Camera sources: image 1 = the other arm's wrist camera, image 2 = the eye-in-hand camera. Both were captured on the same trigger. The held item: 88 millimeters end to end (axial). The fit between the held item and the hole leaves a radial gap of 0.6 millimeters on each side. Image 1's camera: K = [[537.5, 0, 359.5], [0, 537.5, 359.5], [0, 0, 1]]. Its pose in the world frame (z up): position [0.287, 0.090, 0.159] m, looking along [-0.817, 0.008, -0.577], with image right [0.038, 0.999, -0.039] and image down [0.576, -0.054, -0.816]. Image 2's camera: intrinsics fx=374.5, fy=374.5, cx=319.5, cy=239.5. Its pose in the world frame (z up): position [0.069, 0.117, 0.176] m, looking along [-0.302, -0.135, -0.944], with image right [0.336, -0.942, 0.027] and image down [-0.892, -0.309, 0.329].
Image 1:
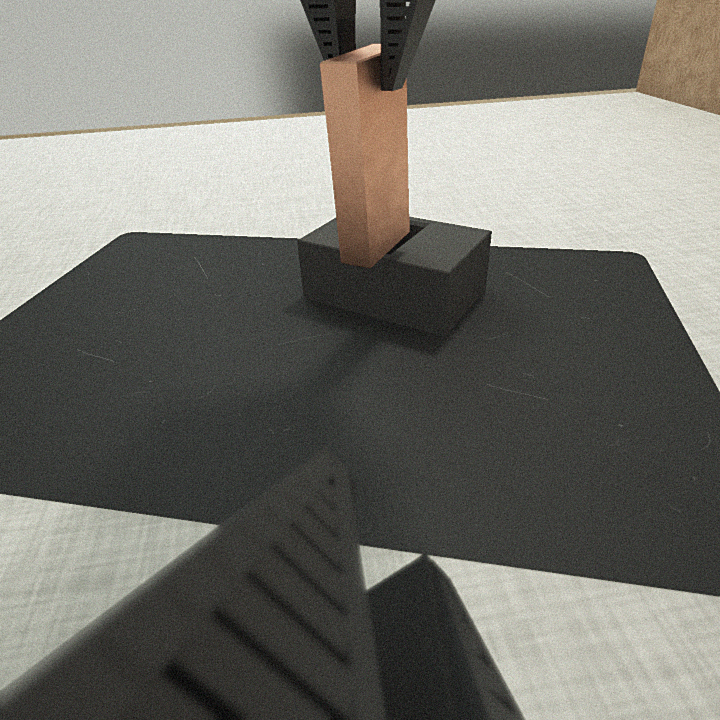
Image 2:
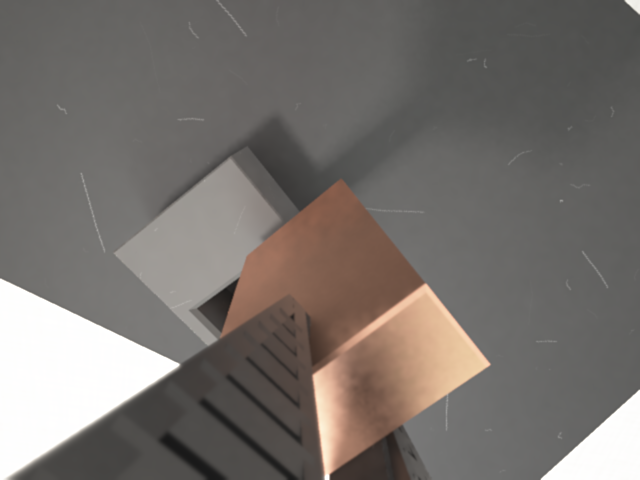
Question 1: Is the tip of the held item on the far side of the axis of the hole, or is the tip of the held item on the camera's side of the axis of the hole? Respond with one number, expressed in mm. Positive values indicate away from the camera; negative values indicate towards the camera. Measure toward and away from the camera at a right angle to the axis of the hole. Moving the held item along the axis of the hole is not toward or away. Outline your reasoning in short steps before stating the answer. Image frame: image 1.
Image 1: leading end at [376, 247], hole at [394, 234]
Image 2: leading end at [307, 234], hole at [251, 295]
Let g be the gap along the axis, d the offset away from image 1's camera, and s the offset to the right in image 1
s ≈ -9.6 mm
In image 1 it looks -6.2 mm out along the axis: 0.93 g + 0.38 d + 0.01 s = -6.2
In image 2 it looks -26.7 mm out along the axis: 0.48 g + 0.87 d - 0.08 s = -26.7
Solving: g = 8.2 mm, d = -36.1 mm
Answer: -36.1

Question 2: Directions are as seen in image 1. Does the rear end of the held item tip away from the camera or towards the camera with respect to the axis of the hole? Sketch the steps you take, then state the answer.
If it were straight, the held item would be seen about 66° from end-on
It's seen about 65° from end-on
Its rear end leans 66 - 65 = 1° towards the camera, so its leading end points away from the camera
Answer: Towards

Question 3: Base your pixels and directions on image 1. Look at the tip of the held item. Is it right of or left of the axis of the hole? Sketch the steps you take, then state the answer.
Leading end at [376, 247], hole at [394, 234]
Gap along the axis ≈ 8.1 mm
Pushed straight in, it lands at [377, 262]
Its miss has a component of 17.5 px left
Scale that way ≈ 1.82 px/mm
Offset = 17.5 / 1.82 = 9.6 mm
Answer: Left
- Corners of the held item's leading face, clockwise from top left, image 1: [342, 263], [382, 229], [407, 233], [370, 268]
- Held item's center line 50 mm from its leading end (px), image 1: [370, 147]
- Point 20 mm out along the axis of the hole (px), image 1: [394, 200]
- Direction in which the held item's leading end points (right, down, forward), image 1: [0.07, 0.79, 0.60]
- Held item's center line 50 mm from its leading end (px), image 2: [316, 296]
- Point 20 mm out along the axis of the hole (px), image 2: [243, 322]
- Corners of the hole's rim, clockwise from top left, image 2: [195, 310], [281, 247], [309, 280], [224, 340]
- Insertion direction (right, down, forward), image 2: [-0.03, -0.33, 0.94]
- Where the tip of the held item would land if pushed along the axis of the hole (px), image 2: [307, 227]

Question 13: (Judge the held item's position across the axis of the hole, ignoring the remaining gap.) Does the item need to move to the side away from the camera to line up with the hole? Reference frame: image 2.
Yes

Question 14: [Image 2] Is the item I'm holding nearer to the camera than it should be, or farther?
It's nearer than it should be.
